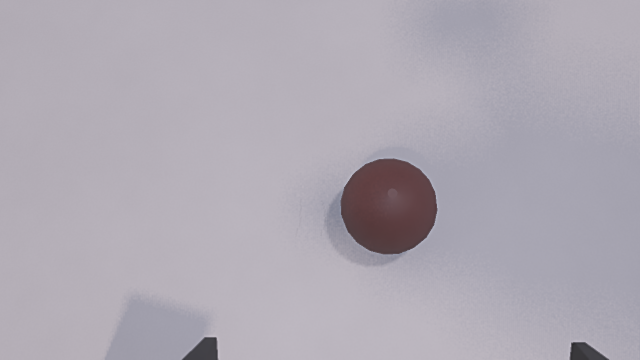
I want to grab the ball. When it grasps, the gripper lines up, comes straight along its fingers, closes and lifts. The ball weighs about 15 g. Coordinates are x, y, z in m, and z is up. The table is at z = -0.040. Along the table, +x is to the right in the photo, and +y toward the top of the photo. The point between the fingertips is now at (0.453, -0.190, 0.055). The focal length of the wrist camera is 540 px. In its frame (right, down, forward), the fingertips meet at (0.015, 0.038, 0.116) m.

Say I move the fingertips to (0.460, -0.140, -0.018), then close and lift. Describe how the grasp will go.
It's held firmly, and lifts cleanly.

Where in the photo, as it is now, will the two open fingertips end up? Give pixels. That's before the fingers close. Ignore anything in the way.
(288, 210) and (492, 211)

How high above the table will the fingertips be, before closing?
0.022 m

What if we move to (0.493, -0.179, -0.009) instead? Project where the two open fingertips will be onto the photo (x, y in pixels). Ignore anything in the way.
(382, 315) and (611, 318)

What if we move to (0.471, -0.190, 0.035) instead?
(305, 350) and (610, 355)

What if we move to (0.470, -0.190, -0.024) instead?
(314, 351) and (529, 354)

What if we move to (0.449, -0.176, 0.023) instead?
(234, 299) and (504, 302)
